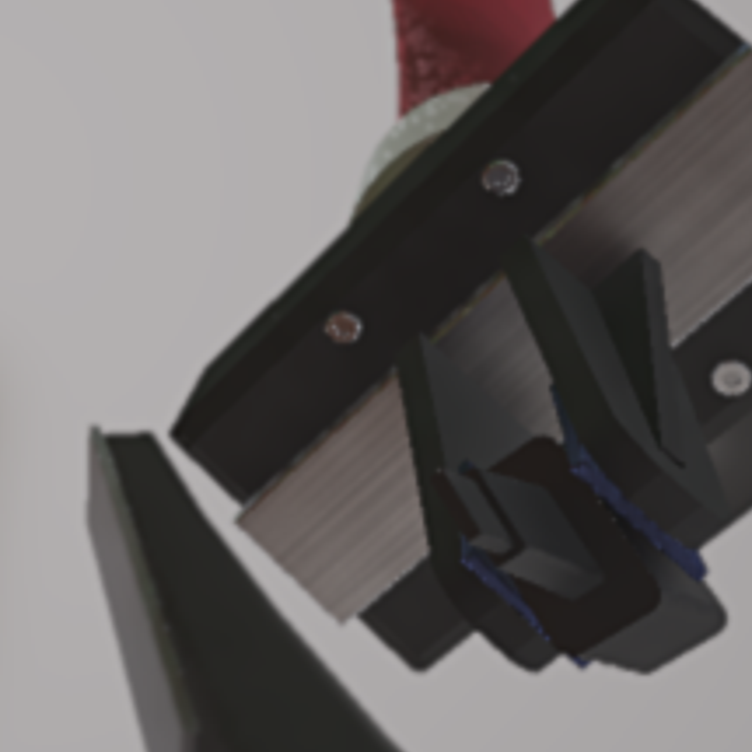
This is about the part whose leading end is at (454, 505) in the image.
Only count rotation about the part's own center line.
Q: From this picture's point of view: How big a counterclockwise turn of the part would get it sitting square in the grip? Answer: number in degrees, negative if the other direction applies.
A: 6

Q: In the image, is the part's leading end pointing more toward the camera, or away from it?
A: toward

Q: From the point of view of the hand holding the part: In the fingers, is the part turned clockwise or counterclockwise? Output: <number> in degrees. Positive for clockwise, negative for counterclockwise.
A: -6
